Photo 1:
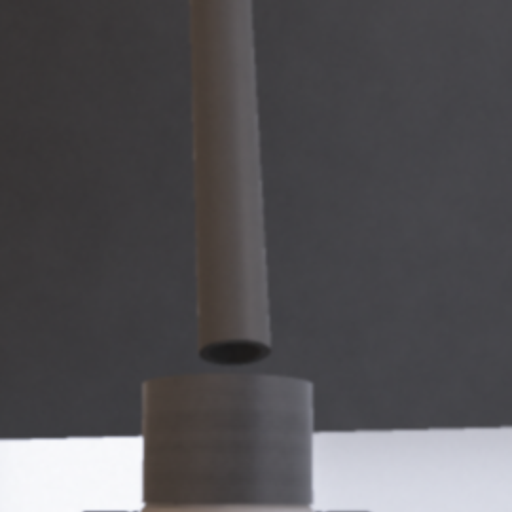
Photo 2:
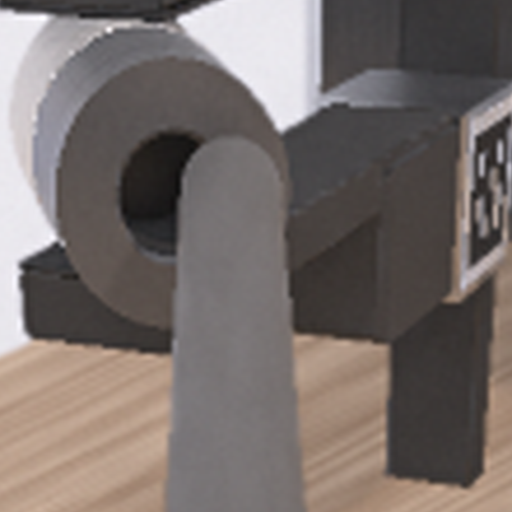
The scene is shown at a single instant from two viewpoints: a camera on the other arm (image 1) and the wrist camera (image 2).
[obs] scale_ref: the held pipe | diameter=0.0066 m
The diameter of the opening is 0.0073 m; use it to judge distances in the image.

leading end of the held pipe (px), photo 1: (234, 352)
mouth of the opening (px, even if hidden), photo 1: (227, 385)
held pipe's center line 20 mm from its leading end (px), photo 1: (227, 165)
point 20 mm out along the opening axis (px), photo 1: (228, 183)
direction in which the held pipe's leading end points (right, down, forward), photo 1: [0.03, 0.92, -0.39]
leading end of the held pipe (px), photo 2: (231, 193)
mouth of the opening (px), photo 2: (173, 197)
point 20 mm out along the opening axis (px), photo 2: (237, 280)
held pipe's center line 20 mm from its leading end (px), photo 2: (232, 295)
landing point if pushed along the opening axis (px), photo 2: (222, 184)
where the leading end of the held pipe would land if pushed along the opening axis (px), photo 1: (234, 380)
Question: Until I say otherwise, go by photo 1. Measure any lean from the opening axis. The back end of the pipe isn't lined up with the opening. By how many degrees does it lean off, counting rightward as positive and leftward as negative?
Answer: -2°
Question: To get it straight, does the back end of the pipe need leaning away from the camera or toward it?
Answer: Toward the camera
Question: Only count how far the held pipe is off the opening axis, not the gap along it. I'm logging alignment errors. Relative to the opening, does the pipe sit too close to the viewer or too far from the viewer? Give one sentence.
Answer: It sits too close to the viewer.
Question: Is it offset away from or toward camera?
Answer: Toward
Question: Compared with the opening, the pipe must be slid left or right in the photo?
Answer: Left
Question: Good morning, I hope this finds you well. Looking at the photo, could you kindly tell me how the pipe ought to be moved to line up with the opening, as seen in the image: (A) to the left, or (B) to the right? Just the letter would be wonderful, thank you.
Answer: A
